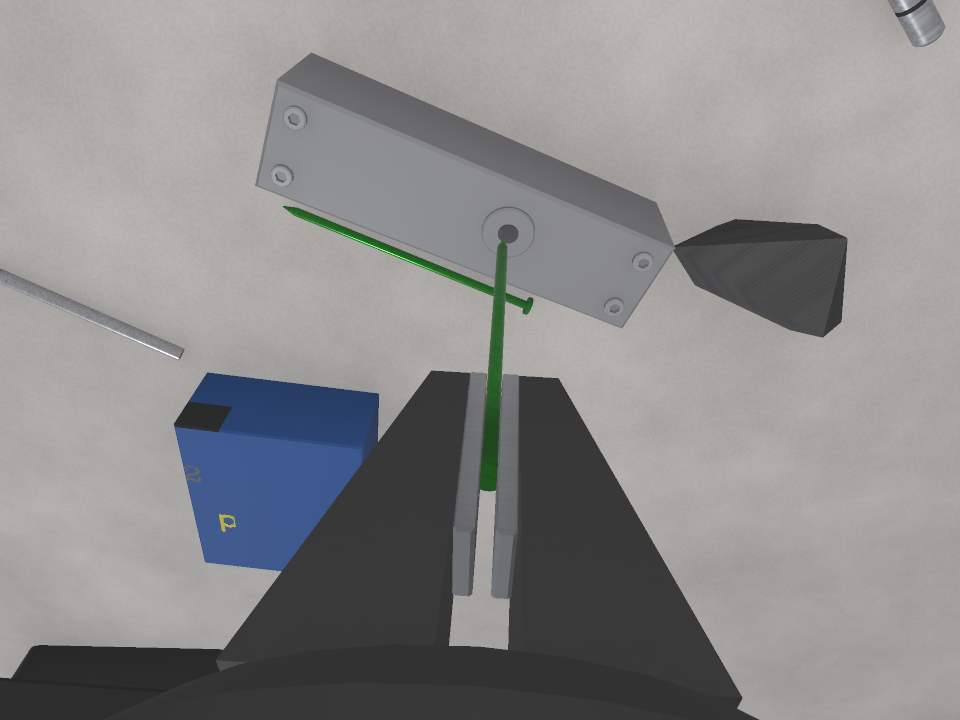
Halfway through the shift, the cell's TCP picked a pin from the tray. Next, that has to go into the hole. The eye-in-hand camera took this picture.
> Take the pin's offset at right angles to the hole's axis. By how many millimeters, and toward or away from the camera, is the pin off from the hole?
2 mm away from the camera.
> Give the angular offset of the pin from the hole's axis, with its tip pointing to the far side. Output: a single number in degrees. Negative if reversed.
0
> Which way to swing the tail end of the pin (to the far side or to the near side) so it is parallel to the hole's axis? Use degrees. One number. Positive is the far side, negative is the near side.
0
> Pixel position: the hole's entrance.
[508, 233]
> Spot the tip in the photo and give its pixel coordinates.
[502, 241]
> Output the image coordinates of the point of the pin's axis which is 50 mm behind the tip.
[494, 374]
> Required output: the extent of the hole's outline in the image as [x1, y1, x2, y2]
[497, 224, 518, 243]
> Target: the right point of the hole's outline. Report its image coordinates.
[518, 234]
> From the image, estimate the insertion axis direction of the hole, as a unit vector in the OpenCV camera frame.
[0.05, -0.59, 0.80]
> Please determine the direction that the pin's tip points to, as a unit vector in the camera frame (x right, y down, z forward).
[0.05, -0.59, 0.80]
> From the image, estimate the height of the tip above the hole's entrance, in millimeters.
0 mm
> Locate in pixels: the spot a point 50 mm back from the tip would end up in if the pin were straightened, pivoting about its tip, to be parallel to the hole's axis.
[494, 374]
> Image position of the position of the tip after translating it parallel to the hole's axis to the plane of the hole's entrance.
[502, 240]
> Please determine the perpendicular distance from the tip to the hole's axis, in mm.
2 mm
